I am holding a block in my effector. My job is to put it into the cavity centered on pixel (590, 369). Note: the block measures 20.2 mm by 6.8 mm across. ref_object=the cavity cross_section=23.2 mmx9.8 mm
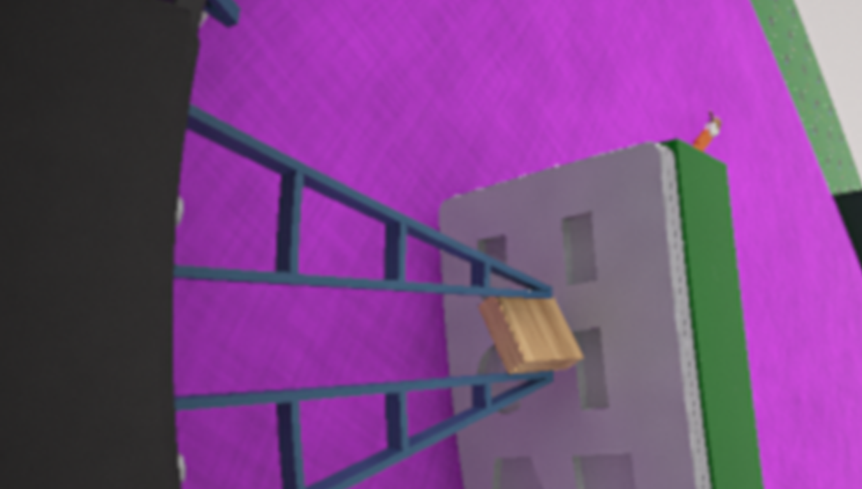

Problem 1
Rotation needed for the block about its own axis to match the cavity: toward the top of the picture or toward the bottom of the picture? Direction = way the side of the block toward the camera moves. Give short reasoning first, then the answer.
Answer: Across its leading end, its midline runs from (545, 302) to (575, 363)
Matched to the cavity, that would run from (556, 297) to (563, 367)
So it's rolled about 24° toward the top of the picture
So: down
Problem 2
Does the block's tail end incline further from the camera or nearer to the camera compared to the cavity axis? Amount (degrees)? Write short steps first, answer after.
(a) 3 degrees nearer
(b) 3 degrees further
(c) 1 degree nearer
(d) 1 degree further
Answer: Leading end at (560, 332)
20 mm back along its center line: (518, 333)
If it were straight, that would be at (516, 333)
The difference has a component of 2.6 px nearer to the camera
At about 2.88 px/mm, that's 2.6 / 2.88 = 0.9 mm
Its tail end leans asin(0.9 / 20) = 3° that way, so its leading end points further from the camera
So: a
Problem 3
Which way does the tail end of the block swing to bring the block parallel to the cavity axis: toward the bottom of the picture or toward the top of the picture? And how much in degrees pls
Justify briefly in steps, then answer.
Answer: Leading end at (560, 332)
20 mm back along its center line: (518, 333)
If it were straight, that would be at (516, 333)
The difference has a component of 0.1 px toward the top of the picture
At about 3.81 px/mm, that's 0.1 / 3.81 = 0.0 mm
Its tail end leans asin(0.0 / 20) = 0° that way
So: 0 degrees
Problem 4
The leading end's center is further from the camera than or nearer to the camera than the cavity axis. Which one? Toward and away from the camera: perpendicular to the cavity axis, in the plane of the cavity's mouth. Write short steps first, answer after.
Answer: Leading end at (560, 332), cavity at (590, 369)
Gap along the axis ≈ 4.4 mm
Pushed straight in, it lands at (569, 332)
Its miss has a component of 19.3 px further from the camera
Scale that way ≈ 2.81 px/mm
Offset = 19.3 / 2.81 = 6.9 mm
So: further
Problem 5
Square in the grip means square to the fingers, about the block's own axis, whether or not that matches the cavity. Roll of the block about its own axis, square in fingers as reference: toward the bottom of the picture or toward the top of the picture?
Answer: up
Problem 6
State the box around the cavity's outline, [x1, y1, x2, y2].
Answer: [572, 327, 609, 410]
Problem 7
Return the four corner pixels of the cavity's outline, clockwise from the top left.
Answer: (572, 331), (600, 327), (609, 408), (581, 410)
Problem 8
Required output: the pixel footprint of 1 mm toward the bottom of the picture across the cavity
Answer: 3.5
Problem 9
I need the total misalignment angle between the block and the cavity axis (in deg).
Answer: 3 degrees
